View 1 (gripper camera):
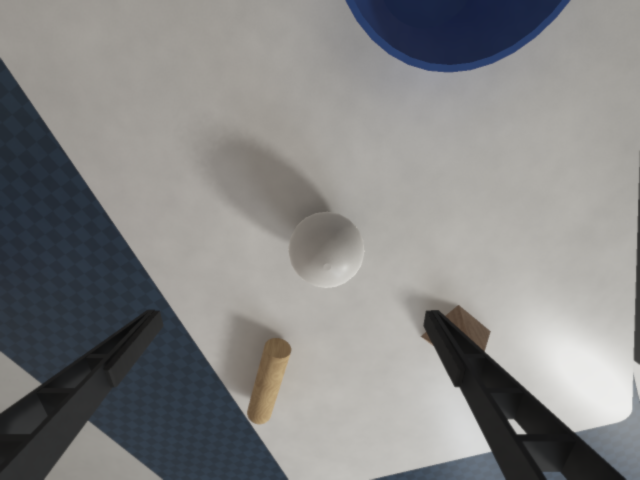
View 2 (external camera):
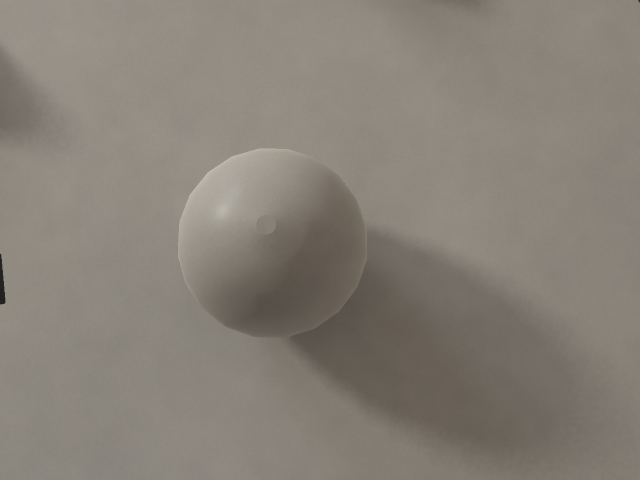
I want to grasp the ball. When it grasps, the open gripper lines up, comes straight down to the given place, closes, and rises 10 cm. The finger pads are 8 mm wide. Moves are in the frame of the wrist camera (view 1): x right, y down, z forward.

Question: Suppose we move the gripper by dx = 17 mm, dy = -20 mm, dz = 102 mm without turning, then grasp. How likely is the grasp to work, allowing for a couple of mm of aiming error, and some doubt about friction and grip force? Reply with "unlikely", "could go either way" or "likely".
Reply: likely

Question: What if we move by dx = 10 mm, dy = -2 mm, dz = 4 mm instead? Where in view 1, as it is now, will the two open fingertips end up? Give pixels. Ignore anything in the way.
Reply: (192, 311) and (446, 311)

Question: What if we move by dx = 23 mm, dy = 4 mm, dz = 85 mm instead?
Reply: (262, 290) and (412, 290)
